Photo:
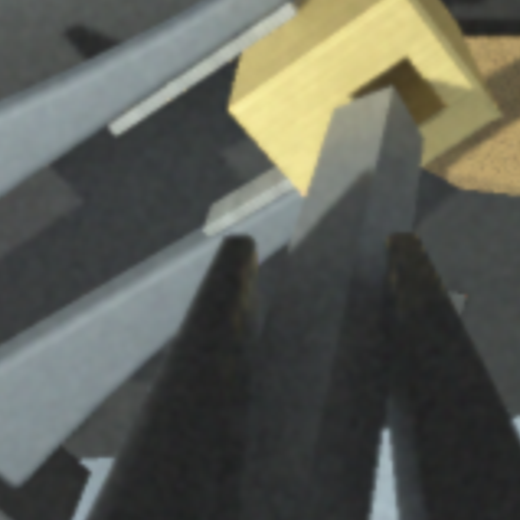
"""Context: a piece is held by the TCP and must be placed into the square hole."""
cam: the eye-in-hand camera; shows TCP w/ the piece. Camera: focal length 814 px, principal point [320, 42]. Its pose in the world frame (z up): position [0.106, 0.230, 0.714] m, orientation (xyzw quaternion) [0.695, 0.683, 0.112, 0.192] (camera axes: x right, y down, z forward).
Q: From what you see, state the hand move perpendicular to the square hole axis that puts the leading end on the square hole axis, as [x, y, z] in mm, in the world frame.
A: [-1.9, 2.8, -0.5]
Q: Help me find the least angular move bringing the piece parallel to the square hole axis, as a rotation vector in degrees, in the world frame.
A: [-12, -9, 0]
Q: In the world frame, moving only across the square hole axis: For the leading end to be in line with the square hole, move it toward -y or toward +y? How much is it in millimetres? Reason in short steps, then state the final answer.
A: Move to the right ≈ 3.2 mm, along [-0.16, 0.98, -0.13]
Move further from the camera ≈ -1.4 mm, along [0.98, 0.17, 0.06]
y: 3.2 × 0.98 + -1.4 × 0.17 = 2.9 mm
Answer: +y, 2.9 mm
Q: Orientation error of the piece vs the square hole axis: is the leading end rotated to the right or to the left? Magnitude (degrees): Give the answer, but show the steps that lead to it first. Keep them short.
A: Leading end at [379, 121]
50 mm back along its center line: [300, 464]
If it were straight, that would be at [426, 403]
The difference has a component of 139.8 px to the left
At about 12.43 px/mm, that's 139.8 / 12.43 = 11.2 mm
Its back end leans asin(11.2 / 50) = 13° that way, so its leading end points to the right
Answer: Right, 13°
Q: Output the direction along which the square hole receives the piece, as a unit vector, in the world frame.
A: [0.08, -0.11, -0.99]
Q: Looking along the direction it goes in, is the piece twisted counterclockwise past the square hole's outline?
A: No.
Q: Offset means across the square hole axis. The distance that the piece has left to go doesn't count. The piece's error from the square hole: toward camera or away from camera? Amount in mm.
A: Away from camera, 1.4 mm.
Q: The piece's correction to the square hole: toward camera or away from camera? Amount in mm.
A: Toward camera, 1.4 mm.
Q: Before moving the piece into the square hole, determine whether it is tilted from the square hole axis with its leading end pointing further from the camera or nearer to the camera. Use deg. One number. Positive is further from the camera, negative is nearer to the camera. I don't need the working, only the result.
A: -7
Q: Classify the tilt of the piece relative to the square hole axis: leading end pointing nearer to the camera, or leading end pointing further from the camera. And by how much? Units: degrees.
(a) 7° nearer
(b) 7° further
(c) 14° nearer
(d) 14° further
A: a
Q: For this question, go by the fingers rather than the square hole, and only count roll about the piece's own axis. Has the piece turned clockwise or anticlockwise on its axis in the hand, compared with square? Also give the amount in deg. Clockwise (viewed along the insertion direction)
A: Anticlockwise, 30°
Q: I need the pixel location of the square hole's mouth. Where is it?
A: [399, 102]
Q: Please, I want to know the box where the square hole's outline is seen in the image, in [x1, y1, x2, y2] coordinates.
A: [351, 57, 446, 145]
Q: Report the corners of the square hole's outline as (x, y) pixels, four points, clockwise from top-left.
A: [351, 95], [407, 57], [446, 108], [390, 145]
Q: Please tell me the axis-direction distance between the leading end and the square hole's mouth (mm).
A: 2.0 mm
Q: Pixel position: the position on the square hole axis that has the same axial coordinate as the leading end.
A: [400, 108]
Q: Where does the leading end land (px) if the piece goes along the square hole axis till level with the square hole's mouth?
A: [378, 115]
